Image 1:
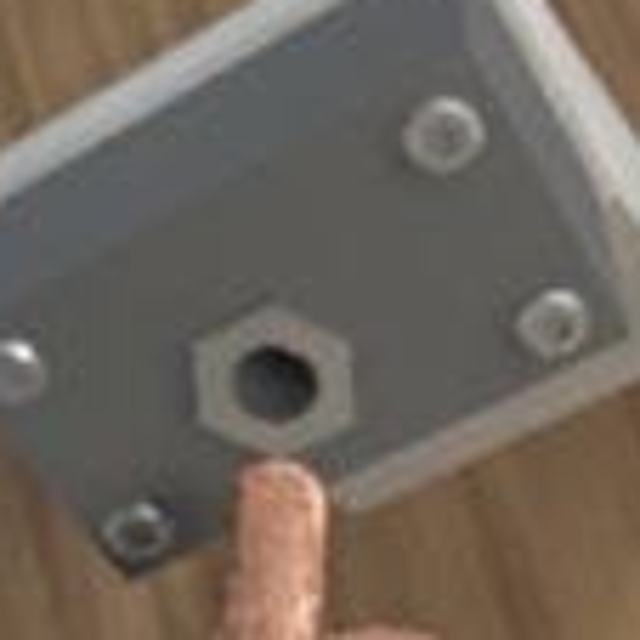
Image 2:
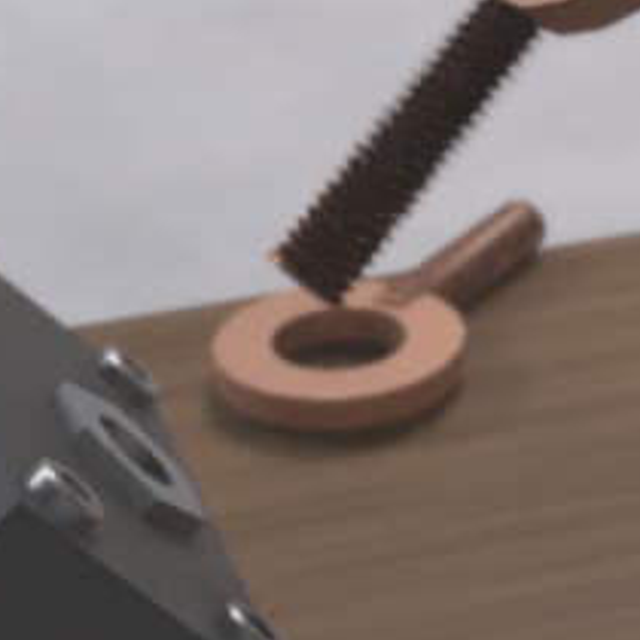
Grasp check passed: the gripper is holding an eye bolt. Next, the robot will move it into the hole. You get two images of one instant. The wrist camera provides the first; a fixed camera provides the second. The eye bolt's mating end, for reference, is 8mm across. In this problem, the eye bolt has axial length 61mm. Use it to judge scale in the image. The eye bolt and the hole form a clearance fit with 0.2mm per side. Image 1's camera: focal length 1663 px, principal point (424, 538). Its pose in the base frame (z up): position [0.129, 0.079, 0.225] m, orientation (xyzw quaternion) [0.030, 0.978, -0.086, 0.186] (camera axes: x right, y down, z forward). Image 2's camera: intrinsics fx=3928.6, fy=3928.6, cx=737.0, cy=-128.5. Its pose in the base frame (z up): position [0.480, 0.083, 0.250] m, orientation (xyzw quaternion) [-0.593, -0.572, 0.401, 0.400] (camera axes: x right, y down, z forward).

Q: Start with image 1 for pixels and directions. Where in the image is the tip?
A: (277, 502)
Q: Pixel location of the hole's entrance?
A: (274, 385)
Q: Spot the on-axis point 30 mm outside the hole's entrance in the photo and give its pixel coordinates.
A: (249, 579)
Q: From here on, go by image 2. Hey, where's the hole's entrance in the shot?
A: (136, 450)
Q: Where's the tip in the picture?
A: (302, 283)
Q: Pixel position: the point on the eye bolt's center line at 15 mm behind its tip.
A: (414, 138)
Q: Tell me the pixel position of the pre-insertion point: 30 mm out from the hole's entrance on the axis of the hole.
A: (391, 187)
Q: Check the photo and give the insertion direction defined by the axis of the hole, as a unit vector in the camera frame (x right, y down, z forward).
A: [-0.70, 0.72, -0.01]
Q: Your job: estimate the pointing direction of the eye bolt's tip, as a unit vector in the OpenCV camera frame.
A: [-0.61, 0.79, -0.05]
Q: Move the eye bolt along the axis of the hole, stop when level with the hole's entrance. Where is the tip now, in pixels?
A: (140, 449)
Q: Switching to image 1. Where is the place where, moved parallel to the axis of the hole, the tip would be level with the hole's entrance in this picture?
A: (290, 386)
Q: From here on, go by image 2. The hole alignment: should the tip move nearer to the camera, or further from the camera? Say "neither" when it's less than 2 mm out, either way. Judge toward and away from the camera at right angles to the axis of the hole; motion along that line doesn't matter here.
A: neither
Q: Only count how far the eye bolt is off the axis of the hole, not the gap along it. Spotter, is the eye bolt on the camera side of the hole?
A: No
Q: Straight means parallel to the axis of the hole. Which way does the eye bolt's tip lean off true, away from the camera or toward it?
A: Toward
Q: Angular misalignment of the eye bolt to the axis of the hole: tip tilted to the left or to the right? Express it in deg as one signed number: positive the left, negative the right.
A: -6
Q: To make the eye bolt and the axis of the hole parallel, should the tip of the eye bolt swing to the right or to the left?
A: Left
